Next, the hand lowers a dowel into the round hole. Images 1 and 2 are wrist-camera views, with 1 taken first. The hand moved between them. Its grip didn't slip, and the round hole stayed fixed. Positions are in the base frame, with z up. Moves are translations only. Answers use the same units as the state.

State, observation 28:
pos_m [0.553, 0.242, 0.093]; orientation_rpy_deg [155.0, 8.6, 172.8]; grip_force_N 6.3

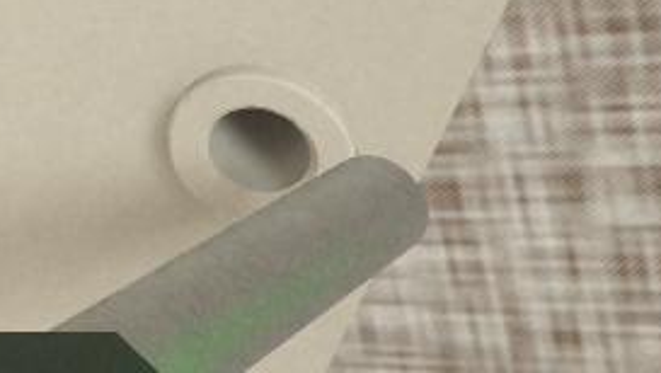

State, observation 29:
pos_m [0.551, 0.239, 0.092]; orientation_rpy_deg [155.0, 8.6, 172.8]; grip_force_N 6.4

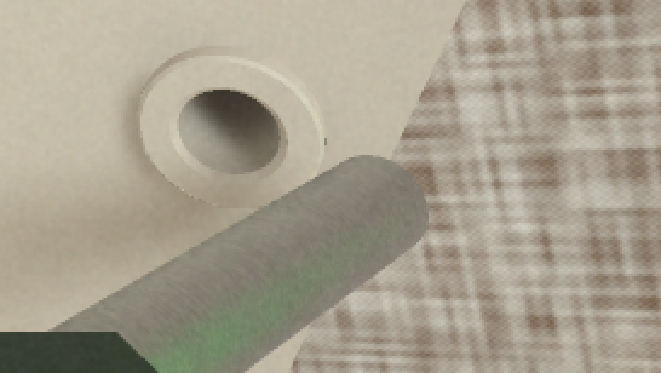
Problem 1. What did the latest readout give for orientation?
[155.0, 8.6, 172.8]

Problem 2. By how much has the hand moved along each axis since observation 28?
[-0.002, -0.003, -0.001]
